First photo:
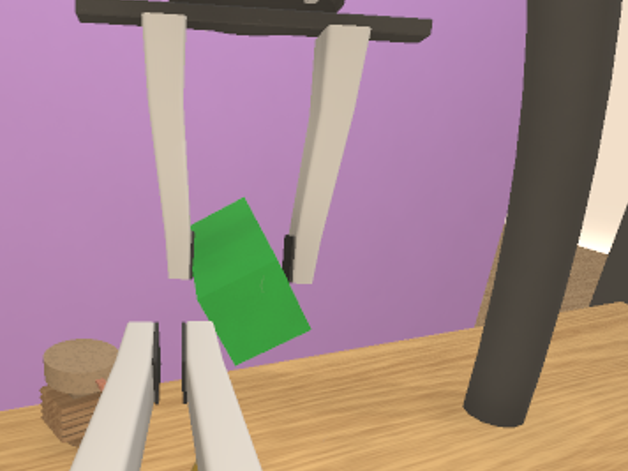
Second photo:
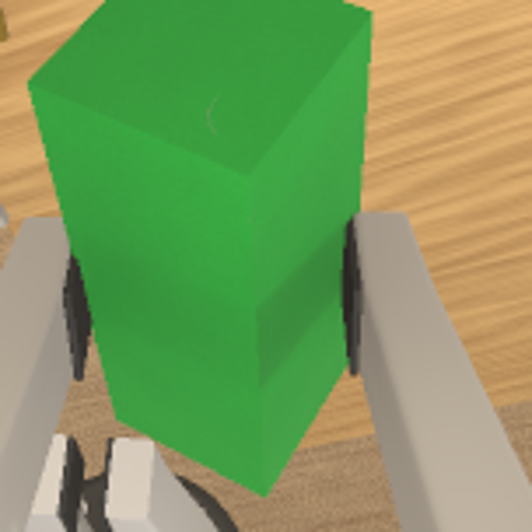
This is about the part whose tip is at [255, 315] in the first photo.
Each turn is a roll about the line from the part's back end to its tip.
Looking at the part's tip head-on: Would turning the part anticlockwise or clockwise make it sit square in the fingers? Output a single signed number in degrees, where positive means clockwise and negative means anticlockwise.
31
